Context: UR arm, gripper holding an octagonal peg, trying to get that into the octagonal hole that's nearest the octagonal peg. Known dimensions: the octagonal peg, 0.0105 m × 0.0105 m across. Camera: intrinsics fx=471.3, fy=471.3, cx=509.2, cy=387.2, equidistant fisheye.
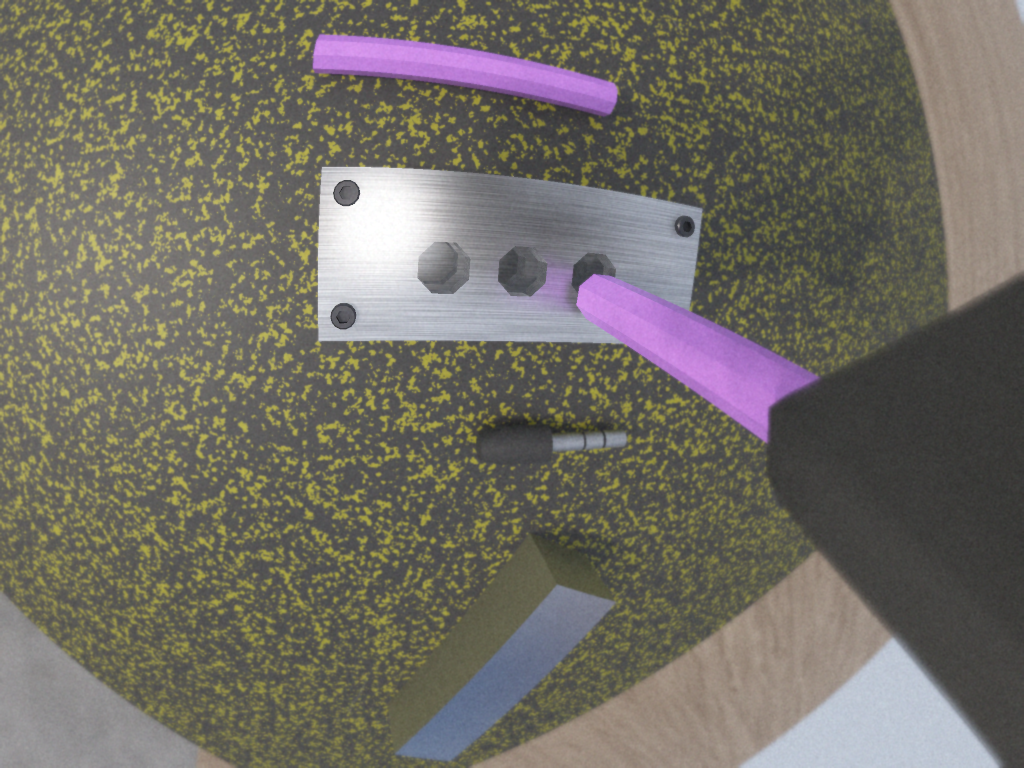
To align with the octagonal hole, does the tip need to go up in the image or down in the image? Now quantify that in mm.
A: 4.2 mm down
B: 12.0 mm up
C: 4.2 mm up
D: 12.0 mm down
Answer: C
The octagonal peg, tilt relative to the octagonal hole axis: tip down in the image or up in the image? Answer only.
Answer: up
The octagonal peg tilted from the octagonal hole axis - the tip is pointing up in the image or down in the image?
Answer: up
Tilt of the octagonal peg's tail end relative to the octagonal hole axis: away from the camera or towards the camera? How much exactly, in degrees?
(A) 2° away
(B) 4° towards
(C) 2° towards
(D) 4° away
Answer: D
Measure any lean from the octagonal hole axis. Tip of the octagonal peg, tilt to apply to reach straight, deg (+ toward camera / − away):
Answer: -4°
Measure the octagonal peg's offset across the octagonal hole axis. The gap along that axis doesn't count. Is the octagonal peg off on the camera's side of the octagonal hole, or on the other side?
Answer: the other side
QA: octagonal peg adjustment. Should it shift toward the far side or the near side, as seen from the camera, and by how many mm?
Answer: Near side, 1.0 mm
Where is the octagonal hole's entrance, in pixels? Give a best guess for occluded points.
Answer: (594, 276)
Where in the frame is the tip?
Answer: (598, 297)
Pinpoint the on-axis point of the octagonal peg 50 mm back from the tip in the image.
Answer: (756, 387)
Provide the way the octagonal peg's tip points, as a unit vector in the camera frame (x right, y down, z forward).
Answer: [-0.31, -0.41, 0.86]
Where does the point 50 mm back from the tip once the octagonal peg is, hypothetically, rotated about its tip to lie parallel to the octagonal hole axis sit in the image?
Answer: (752, 361)
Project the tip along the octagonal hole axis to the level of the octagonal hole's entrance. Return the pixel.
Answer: (592, 295)
